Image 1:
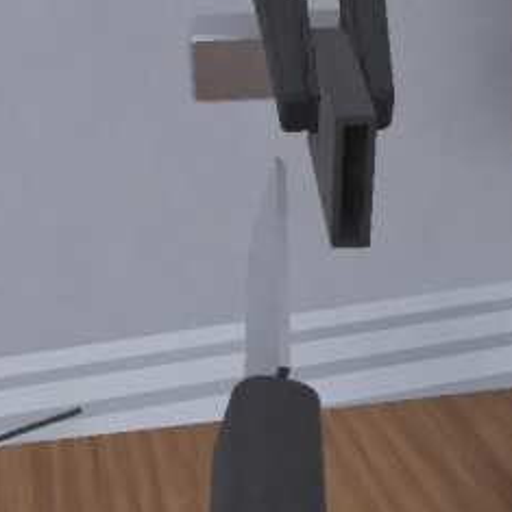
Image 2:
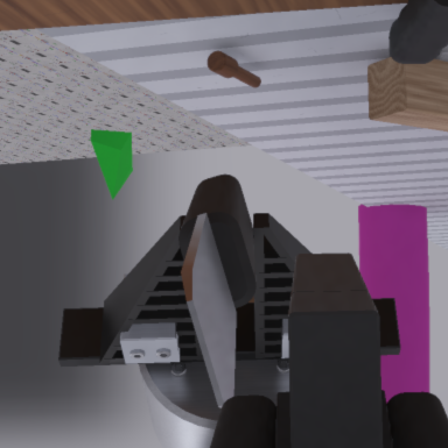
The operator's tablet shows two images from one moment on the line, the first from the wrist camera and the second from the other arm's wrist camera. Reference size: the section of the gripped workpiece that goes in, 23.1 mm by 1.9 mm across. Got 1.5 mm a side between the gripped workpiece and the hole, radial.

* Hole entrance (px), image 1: [353, 184]
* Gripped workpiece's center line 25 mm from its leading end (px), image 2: [210, 313]
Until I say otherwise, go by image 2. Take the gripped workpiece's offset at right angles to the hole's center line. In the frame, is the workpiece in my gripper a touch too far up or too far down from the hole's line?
down
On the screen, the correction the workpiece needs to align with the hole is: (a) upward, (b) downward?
(a) upward
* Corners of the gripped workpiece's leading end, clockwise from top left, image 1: [274, 157], [279, 158], [258, 227], [253, 226]
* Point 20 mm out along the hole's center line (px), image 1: [366, 229]
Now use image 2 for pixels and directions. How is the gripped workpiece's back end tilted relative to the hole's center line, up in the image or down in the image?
Up
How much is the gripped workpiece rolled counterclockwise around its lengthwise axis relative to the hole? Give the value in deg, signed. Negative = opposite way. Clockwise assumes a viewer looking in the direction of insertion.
-14.9
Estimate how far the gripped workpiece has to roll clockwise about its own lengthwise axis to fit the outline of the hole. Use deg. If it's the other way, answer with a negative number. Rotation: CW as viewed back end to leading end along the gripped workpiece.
-14.9
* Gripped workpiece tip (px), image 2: [205, 353]
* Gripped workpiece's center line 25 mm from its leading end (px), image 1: [266, 262]
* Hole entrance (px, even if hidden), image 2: [326, 353]
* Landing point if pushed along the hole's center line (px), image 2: [203, 357]
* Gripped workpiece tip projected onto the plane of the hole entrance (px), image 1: [265, 186]
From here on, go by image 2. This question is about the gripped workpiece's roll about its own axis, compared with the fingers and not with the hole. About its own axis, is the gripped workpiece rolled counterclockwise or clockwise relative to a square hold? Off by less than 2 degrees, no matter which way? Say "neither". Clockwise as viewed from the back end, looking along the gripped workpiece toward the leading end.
Clockwise
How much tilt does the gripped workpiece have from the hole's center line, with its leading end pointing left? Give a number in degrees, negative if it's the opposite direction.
-3.6
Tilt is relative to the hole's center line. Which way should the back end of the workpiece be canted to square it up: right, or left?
It should be canted right.
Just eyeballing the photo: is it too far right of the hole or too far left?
It's too far left.
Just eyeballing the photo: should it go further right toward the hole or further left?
It should go further right.
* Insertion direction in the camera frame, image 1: [-0.06, -0.59, 0.81]
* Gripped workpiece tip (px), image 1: [266, 193]
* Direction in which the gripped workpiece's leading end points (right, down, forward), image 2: [0.05, 0.06, -1.00]
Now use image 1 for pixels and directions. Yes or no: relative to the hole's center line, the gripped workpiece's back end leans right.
No
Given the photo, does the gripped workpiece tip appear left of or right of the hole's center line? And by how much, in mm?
18 mm left
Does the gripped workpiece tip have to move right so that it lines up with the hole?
Yes
